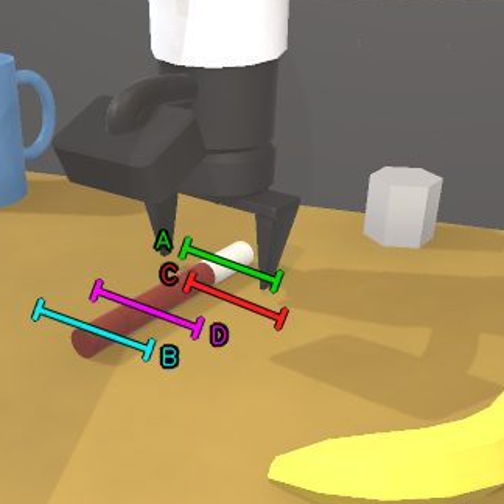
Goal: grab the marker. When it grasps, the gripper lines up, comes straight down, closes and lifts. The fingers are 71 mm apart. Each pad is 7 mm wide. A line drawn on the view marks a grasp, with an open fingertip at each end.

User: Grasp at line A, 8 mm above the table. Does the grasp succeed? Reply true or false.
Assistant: true
